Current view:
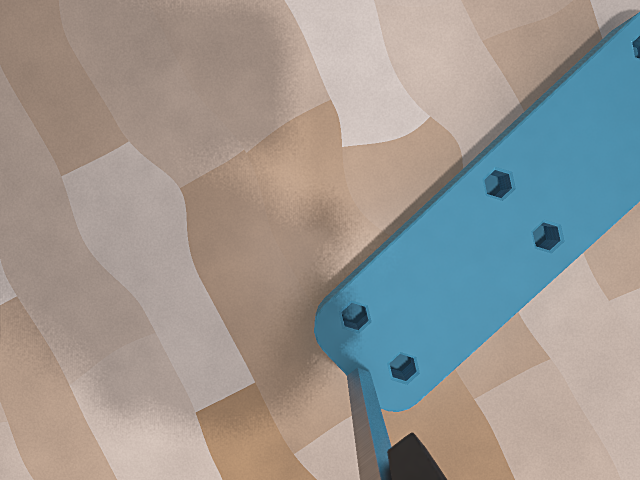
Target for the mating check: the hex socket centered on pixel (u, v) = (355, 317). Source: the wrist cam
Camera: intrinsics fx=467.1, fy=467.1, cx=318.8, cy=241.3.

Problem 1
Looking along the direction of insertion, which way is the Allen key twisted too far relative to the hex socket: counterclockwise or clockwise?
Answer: clockwise
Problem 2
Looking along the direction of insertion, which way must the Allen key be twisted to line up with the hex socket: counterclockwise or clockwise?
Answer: counterclockwise
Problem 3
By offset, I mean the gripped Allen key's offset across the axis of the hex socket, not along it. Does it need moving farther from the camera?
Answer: No.
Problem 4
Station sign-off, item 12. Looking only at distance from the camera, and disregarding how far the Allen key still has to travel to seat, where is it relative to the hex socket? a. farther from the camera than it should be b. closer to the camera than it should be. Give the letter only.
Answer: a
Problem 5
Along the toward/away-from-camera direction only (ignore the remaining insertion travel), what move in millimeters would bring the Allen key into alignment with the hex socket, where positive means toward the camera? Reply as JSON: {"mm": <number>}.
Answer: {"mm": 22.3}
